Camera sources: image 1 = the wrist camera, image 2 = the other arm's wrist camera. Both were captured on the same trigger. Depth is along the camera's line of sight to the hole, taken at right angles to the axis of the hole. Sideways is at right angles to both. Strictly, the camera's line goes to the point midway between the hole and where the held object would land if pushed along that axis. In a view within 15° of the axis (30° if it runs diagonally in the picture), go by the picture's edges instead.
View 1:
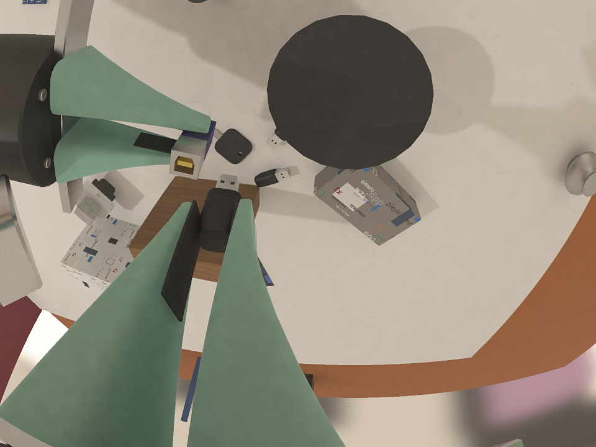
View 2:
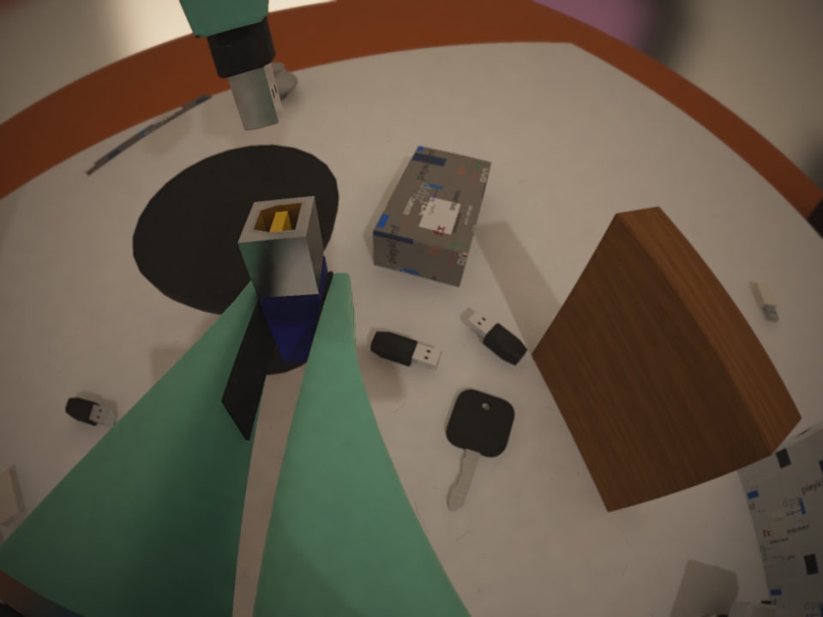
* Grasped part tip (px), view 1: [228, 183]
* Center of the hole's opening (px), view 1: [184, 165]
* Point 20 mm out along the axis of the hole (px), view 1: [170, 195]
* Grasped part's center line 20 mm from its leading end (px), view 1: [220, 215]
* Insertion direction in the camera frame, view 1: [-0.06, -0.69, 0.72]
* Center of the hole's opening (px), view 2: [277, 217]
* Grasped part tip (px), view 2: [264, 121]
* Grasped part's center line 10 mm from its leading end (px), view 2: [250, 76]
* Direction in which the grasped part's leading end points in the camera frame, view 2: [0.10, 0.66, 0.74]
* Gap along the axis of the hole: 11.3 mm
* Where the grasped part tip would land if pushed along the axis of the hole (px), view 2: [273, 169]
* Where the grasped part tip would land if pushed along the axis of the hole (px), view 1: [232, 166]
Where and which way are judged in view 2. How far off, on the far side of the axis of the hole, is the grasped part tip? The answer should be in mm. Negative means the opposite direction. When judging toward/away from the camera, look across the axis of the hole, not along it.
+19.7
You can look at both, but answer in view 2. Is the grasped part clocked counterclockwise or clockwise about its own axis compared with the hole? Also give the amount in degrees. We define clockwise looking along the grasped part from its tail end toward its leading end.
6° counterclockwise
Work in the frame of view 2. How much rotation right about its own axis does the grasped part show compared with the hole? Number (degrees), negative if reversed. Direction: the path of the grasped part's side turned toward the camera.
+6
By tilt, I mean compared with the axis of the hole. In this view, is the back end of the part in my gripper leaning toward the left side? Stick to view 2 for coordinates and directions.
Yes
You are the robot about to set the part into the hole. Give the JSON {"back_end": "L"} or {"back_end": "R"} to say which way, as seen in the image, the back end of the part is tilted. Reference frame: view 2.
{"back_end": "L"}
